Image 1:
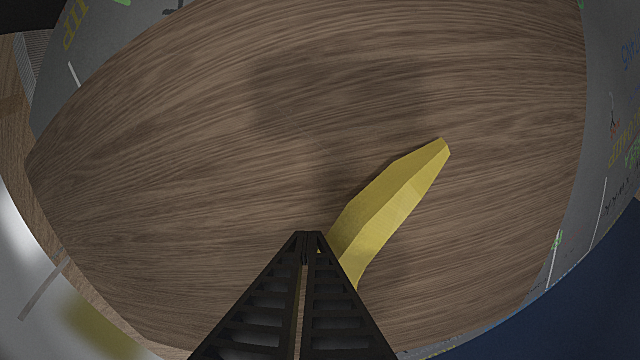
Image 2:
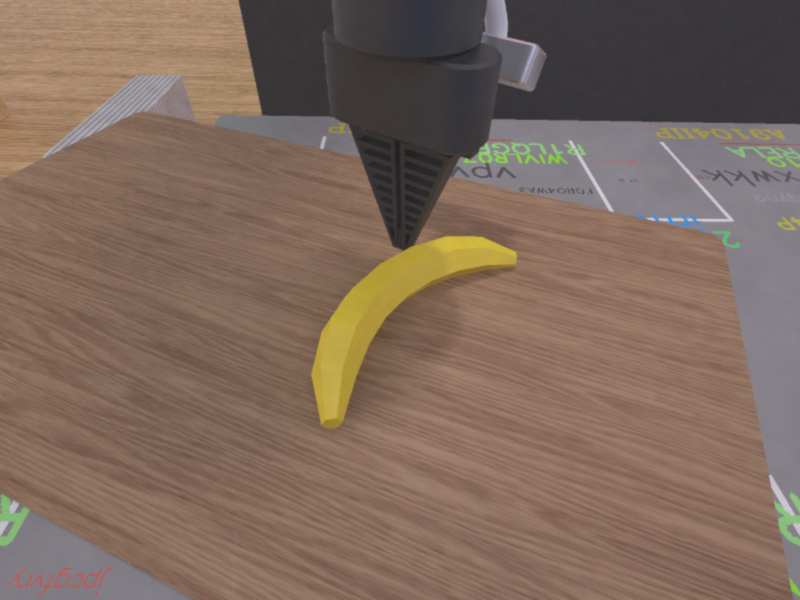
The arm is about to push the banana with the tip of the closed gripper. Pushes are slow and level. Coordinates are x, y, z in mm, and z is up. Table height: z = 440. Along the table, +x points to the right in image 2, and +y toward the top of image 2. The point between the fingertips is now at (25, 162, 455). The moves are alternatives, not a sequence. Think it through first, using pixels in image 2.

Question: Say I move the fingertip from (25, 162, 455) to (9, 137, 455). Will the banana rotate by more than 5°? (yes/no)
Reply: Center of mass: (400, 293)
Path: (402, 247) to (378, 269)
Looking along the push, its line passes 25 mm right of the center of mass.
The fingertip meets that side 75° from head-on, so it slides along it, and the force ends up near the center of mass.
Answer: no

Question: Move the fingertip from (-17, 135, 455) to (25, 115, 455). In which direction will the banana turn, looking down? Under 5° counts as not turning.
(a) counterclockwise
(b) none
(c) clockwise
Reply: Center of mass: (400, 293)
Path: (342, 271) to (402, 291)
The line of the push goes through the center of mass.
That leaves almost no lever to turn it.
Answer: b
